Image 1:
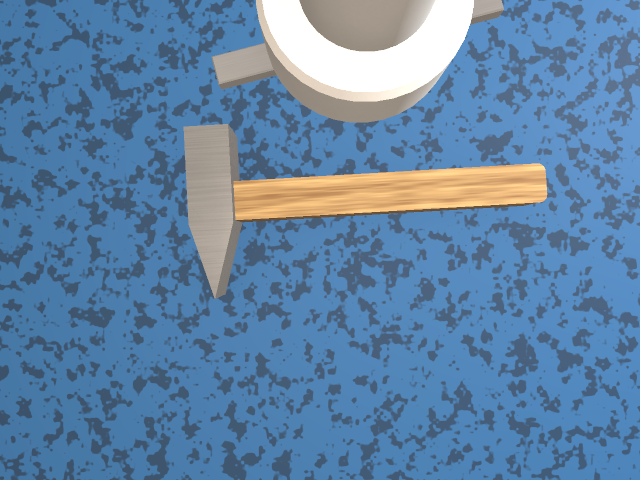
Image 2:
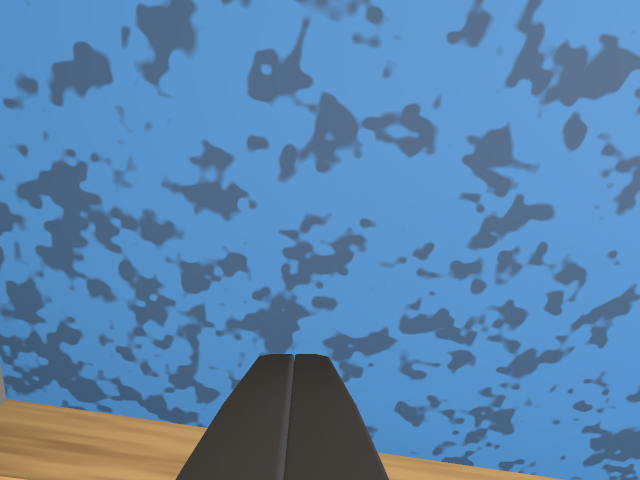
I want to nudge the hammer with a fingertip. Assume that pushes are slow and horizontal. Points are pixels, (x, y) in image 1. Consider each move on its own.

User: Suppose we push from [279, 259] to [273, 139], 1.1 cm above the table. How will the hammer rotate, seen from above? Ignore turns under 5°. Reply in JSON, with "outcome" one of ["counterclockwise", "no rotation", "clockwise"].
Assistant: {"outcome": "counterclockwise"}

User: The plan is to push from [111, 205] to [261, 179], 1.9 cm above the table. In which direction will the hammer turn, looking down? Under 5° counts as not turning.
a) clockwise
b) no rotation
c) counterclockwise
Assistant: a

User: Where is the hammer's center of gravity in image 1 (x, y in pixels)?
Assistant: [234, 197]

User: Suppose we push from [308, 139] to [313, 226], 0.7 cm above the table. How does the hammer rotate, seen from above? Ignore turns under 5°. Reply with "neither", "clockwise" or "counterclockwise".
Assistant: clockwise

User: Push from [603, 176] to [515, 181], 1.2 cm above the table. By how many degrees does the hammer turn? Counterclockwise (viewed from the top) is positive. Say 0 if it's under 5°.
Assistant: 0

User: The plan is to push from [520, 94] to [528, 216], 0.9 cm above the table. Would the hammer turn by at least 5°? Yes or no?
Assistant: Yes
